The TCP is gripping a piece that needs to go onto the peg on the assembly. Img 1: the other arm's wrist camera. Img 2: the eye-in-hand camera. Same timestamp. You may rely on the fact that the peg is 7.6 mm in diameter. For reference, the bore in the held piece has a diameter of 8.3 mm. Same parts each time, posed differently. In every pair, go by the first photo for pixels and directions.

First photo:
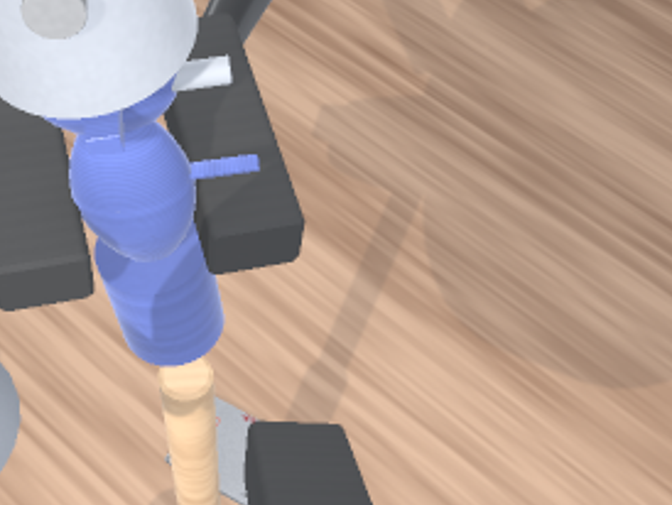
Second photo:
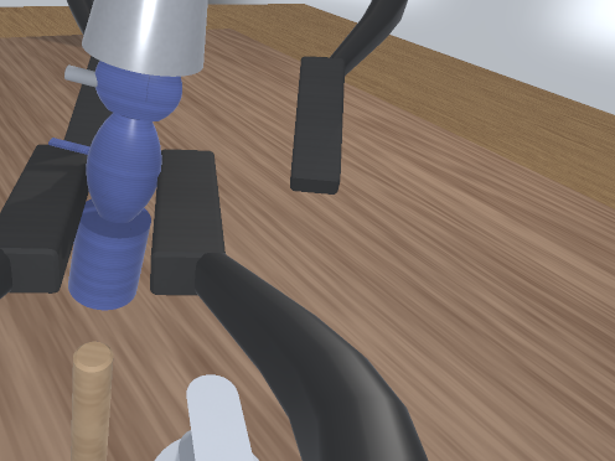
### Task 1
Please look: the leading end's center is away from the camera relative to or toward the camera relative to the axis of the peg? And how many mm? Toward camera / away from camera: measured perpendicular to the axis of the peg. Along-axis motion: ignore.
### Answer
1.6 mm toward
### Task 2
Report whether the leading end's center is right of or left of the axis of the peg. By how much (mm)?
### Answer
0.8 mm left
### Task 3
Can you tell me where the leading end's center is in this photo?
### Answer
[173, 323]
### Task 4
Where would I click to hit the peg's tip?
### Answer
[185, 373]

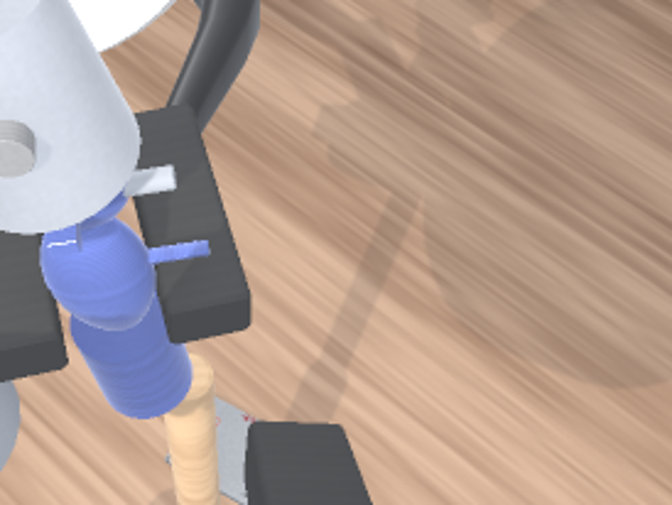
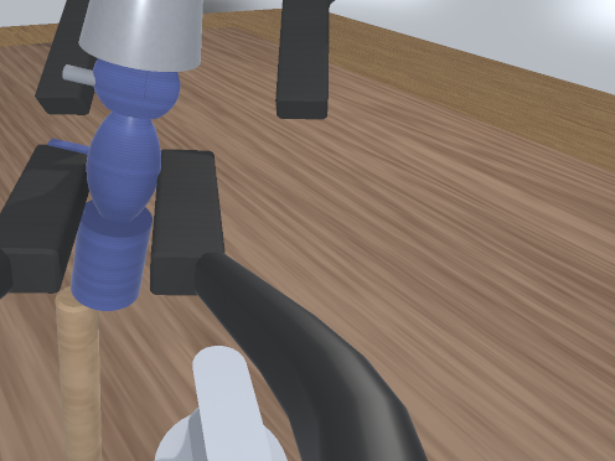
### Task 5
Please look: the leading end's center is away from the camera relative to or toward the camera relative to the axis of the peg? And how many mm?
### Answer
0.7 mm toward
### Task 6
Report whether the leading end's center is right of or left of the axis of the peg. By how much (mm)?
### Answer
5.2 mm left
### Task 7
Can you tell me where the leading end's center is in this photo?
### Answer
[147, 378]
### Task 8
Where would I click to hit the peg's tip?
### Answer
[185, 373]

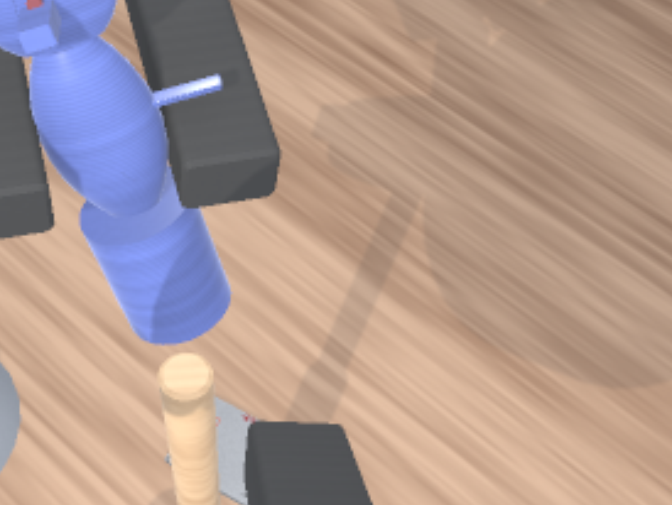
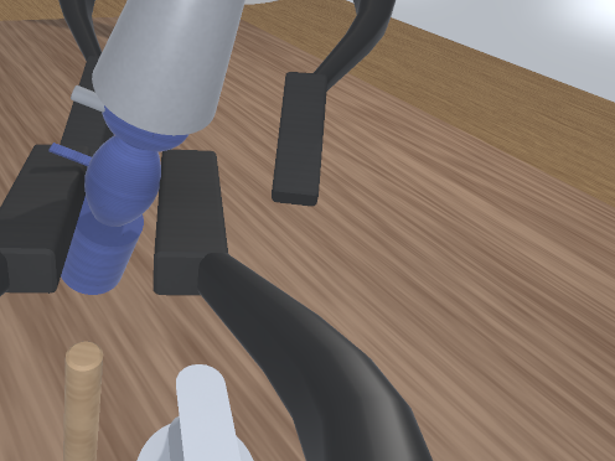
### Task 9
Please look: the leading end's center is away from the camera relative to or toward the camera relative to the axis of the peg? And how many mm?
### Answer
2.8 mm toward
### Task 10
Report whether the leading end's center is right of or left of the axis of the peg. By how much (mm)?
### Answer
0.2 mm right
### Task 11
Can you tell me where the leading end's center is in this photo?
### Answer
[180, 306]
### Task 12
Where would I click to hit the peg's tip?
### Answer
[185, 373]
